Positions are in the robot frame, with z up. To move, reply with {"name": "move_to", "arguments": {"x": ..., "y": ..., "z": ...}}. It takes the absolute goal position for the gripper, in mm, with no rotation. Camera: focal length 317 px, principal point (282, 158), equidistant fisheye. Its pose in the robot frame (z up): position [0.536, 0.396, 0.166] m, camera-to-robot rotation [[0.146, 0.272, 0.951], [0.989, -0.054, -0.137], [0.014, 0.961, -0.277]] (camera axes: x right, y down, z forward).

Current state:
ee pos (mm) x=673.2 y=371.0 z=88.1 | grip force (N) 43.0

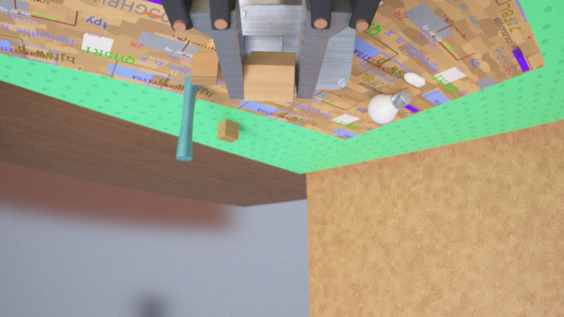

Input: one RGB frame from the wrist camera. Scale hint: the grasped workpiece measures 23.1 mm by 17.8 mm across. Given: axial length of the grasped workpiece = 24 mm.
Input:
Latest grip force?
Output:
43.0 N
